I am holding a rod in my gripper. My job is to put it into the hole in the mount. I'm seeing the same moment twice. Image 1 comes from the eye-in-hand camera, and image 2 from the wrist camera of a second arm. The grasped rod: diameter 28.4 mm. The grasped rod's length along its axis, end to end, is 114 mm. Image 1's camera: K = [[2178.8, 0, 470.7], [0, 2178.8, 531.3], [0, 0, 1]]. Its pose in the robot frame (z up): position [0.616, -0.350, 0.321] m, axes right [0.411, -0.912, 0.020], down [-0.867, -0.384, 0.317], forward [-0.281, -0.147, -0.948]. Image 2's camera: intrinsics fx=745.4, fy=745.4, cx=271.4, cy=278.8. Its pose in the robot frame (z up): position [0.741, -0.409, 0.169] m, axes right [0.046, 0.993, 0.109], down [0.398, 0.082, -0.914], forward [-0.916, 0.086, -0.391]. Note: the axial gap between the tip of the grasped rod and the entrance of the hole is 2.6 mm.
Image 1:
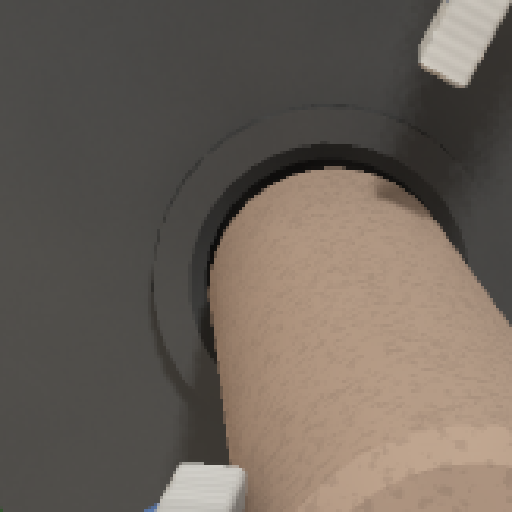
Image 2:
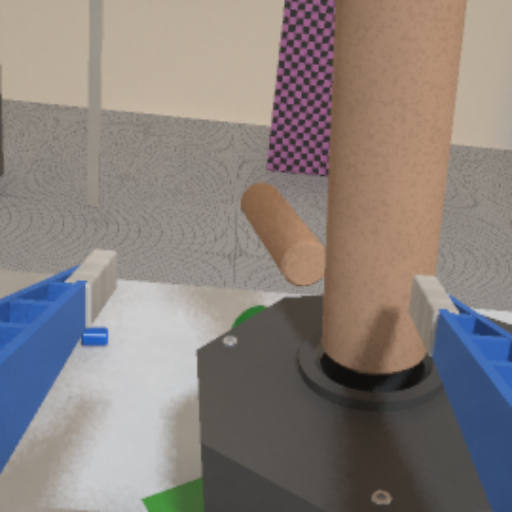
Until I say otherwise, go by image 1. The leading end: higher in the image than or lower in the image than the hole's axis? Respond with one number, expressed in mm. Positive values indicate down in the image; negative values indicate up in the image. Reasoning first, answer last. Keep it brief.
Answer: Leading end at [332, 288], hole at [330, 284]
Gap along the axis ≈ 2.6 mm
Pushed straight in, it lands at [330, 284]
Its miss has a component of 0.3 px up in the image
Scale that way ≈ 8.48 px/mm
Offset = 0.3 / 8.48 = 0.0 mm
Answer: 0.0
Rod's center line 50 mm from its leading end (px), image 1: [375, 397]
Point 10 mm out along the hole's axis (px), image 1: [337, 302]
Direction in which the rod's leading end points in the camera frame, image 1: [-0.14, -0.31, 0.94]
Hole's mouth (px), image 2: [372, 357]
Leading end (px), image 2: [373, 349]
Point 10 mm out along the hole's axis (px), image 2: [375, 326]
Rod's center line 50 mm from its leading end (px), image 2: [386, 175]
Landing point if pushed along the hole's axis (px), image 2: [372, 358]
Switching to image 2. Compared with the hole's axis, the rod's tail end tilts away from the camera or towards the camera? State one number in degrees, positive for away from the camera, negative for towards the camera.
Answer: 0
